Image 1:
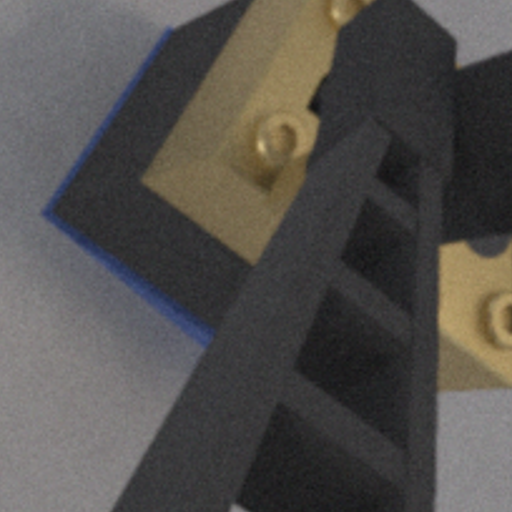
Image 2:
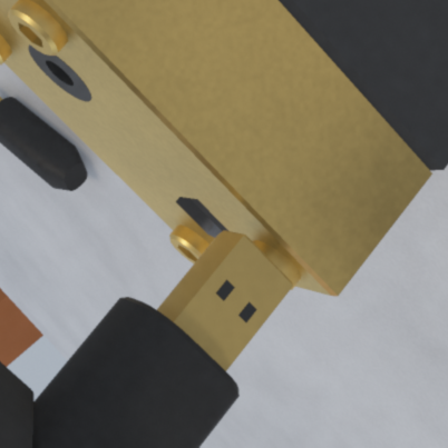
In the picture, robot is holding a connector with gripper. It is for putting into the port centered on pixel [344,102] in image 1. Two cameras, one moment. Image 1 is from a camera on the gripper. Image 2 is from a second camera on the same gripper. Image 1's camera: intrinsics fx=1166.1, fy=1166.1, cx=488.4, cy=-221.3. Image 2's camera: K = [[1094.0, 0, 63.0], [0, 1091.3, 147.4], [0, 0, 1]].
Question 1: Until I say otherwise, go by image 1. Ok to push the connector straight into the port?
Not yet. Move the connector 9 mm up in the image and 11 mm away from the camera. Then guide it straight in.
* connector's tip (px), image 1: (303, 197)
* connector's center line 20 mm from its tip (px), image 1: (411, 168)
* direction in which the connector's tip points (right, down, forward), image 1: [-0.64, 0.38, 0.66]
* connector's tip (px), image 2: (252, 254)
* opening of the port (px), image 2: (206, 220)
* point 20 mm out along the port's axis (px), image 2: (97, 352)
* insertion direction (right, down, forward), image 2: [0.64, -0.73, 0.22]
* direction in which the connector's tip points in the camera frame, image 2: [0.64, -0.74, 0.22]
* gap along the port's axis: 3 mm
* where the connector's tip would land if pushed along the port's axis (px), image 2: (268, 234)
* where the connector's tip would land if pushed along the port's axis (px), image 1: (290, 201)
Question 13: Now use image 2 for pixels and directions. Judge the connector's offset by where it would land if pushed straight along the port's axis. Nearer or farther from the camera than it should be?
nearer
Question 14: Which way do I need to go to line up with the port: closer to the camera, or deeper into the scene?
Deeper into the scene.
